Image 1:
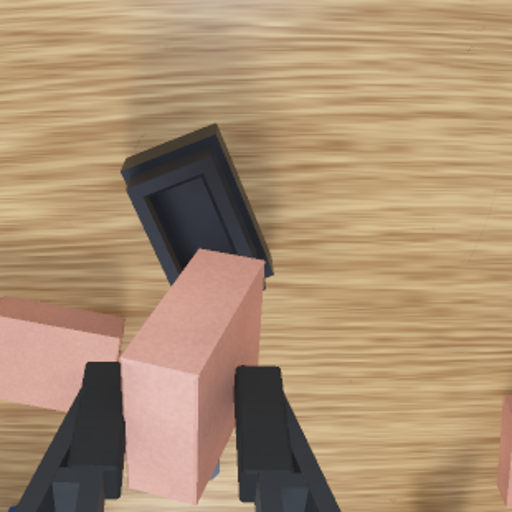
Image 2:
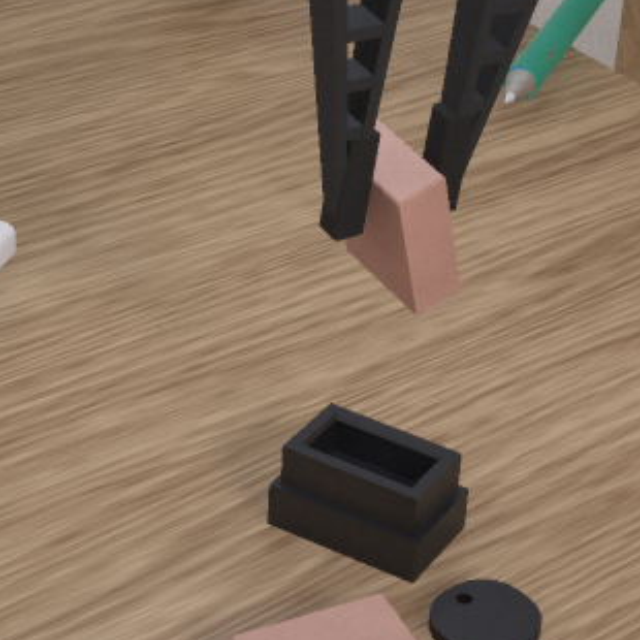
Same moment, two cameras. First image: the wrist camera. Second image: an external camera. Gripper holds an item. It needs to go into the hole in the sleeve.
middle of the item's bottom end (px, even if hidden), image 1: (230, 316)
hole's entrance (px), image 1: (197, 240)
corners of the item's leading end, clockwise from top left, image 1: (202, 250), (262, 261), (255, 377), (200, 365)
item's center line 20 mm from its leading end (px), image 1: (195, 376)
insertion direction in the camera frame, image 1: [0.03, -0.47, 0.88]
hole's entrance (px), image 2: (372, 449)
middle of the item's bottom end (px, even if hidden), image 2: (403, 271)
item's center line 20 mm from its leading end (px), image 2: (393, 211)
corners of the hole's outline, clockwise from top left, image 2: (306, 443), (336, 416), (438, 456), (410, 484)
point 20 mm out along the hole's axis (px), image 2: (378, 382)
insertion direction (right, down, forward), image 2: [-0.13, 0.85, 0.52]
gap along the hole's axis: 0.0469 m
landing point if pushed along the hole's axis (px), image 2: (390, 432)
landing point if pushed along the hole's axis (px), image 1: (229, 228)
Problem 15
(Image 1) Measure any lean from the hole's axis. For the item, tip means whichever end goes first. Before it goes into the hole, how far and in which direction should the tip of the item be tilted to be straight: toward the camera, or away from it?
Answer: 7° away from the camera
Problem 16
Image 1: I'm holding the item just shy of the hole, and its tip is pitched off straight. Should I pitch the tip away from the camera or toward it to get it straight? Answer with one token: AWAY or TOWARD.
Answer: AWAY
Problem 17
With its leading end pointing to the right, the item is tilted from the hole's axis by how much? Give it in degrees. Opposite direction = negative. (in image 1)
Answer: 17
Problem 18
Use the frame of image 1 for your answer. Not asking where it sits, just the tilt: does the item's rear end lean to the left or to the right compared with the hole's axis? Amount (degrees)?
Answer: 17° left
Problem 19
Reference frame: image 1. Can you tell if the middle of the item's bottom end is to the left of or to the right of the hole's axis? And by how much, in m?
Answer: 0.0077 m right
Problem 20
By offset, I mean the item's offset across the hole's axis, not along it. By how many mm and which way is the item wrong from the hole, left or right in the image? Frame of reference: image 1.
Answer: 7.7 mm right
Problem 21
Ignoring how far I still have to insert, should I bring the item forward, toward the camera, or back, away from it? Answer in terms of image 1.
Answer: I should bring it back.
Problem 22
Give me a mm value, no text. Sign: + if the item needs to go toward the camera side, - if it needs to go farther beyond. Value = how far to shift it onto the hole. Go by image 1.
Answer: -3.5
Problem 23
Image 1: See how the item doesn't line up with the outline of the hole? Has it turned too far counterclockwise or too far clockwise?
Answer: clockwise
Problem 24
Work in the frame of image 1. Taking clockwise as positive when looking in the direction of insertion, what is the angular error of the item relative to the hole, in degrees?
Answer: 24°
